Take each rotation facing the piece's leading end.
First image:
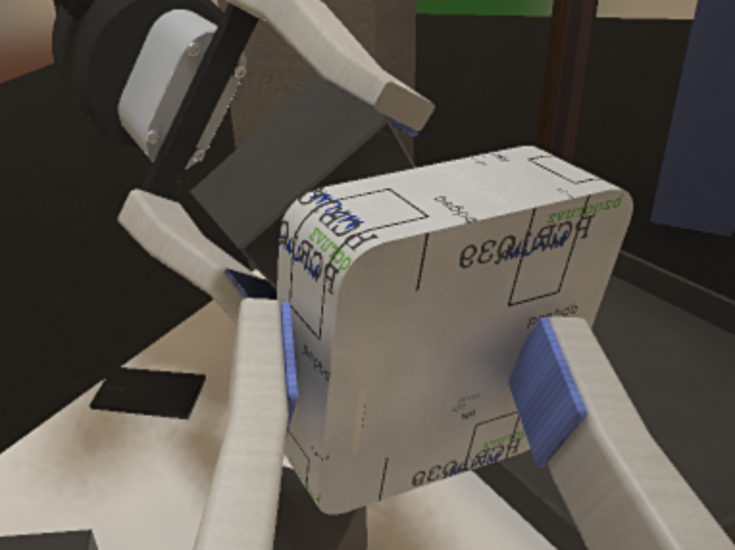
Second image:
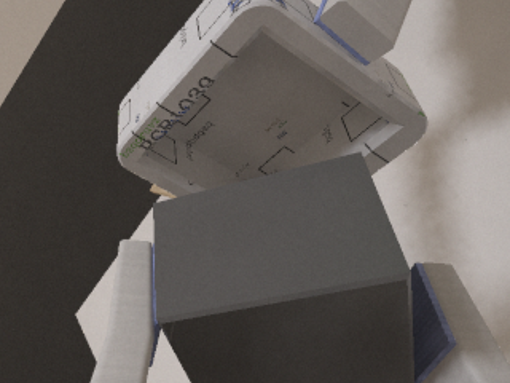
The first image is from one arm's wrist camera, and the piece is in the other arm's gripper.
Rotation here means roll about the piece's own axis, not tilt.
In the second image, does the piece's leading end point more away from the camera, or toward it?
Away
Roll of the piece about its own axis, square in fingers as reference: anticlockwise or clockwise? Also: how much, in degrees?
25 degrees clockwise
